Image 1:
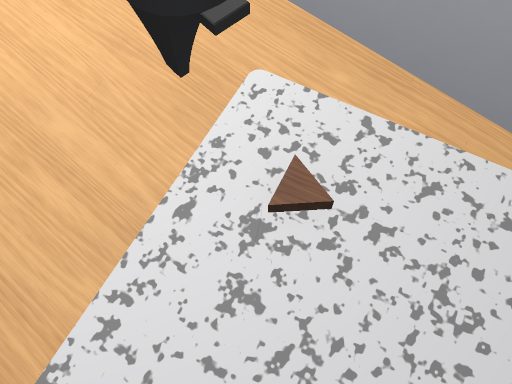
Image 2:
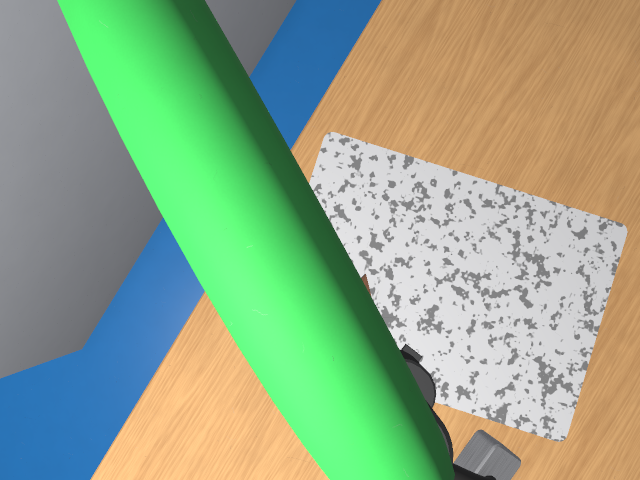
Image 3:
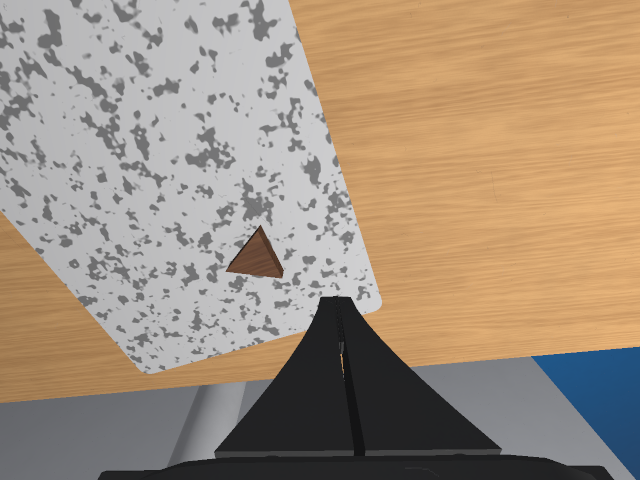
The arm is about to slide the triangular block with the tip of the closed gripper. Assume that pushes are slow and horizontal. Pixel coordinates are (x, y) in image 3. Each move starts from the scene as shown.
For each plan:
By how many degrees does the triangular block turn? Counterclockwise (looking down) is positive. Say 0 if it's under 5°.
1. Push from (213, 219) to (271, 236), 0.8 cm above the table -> -35
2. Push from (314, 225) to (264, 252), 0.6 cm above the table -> 0
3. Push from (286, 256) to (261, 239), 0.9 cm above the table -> 21
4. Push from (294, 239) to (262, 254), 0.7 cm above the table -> 0
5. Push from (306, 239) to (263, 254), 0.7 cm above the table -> 0
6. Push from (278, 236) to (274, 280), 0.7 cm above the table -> -25
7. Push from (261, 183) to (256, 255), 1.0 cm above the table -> 0
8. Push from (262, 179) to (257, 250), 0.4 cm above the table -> 0
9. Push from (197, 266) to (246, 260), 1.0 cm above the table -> 29
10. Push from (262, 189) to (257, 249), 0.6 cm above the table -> 0
